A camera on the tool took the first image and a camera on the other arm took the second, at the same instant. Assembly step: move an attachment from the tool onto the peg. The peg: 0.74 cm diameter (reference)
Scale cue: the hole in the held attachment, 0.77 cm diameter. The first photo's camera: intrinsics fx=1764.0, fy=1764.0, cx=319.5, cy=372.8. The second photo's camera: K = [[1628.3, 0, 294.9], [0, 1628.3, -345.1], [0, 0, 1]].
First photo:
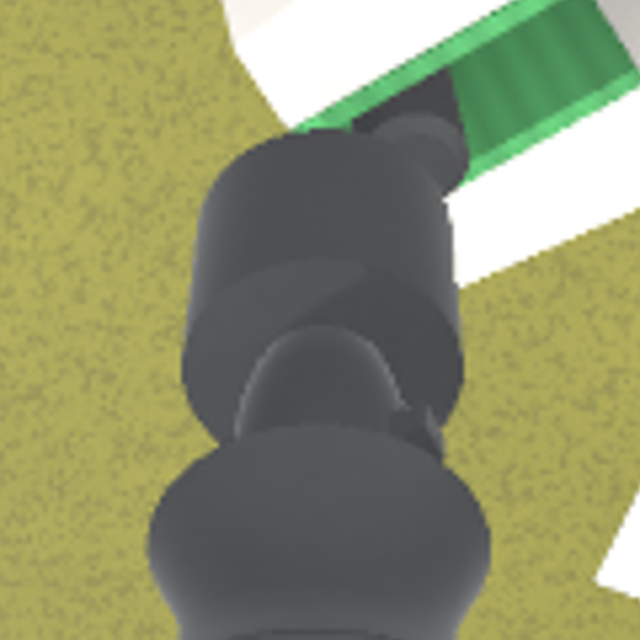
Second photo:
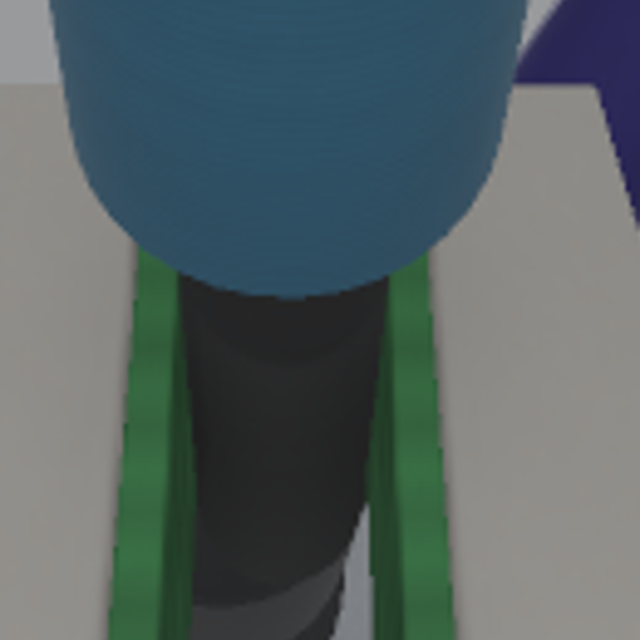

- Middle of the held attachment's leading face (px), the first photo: (325, 235)
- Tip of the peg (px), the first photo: (415, 170)
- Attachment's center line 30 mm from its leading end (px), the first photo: (318, 589)
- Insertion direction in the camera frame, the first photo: [-0.06, -0.64, 0.76]
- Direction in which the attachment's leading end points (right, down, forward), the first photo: [0.01, -0.63, 0.78]
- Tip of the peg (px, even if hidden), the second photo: (280, 499)
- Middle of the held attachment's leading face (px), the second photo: (222, 427)
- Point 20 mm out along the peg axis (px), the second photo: (278, 630)
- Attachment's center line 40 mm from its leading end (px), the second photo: (205, 614)
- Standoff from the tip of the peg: 6.7 mm
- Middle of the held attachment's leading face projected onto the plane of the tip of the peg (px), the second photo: (219, 373)
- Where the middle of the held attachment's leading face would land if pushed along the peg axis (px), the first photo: (318, 175)
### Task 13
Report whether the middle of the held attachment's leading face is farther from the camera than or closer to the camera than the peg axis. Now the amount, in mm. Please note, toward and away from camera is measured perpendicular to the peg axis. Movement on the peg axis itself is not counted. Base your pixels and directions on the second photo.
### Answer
Farther, 5.7 mm
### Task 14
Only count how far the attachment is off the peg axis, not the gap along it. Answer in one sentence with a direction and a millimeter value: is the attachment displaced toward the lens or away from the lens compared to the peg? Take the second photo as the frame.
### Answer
It is displaced 5.7 mm away from the lens.
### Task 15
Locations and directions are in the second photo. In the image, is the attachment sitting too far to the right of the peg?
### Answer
No
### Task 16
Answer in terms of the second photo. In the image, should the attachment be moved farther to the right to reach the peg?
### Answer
Yes
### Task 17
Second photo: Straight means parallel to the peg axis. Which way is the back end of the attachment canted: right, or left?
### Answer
It's canted left.
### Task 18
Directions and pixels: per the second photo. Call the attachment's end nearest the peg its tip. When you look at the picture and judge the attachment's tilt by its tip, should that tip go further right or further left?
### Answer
The tip should go further left.
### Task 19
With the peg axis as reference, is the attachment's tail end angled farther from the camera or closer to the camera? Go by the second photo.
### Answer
Farther
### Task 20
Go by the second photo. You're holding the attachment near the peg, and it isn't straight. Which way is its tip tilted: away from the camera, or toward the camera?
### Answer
toward
